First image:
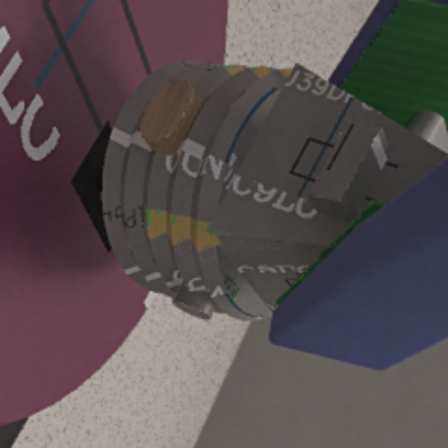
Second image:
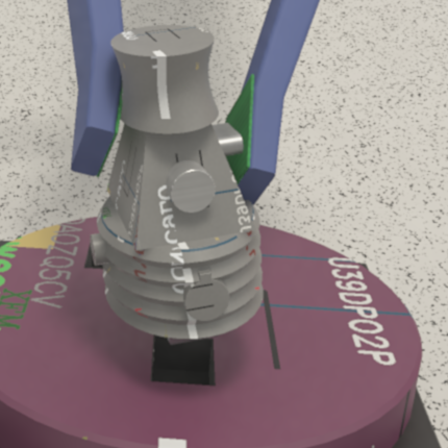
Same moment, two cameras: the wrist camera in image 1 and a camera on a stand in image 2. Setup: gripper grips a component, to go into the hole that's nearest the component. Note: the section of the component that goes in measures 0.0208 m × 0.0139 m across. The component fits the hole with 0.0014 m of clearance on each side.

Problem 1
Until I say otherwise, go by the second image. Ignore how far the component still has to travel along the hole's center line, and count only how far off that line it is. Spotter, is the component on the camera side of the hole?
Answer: No
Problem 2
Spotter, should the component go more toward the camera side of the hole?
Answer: Yes
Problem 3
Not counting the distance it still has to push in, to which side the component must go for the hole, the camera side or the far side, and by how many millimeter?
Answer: To the camera side, 4 mm.
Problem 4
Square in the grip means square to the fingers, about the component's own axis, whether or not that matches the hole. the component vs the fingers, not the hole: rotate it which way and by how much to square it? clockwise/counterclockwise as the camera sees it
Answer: clockwise, 8°
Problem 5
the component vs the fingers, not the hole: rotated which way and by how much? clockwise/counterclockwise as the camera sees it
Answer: counterclockwise, 8°
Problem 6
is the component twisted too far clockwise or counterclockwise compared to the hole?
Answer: counterclockwise
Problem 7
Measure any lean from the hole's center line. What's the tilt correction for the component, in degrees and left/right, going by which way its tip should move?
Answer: 8° left
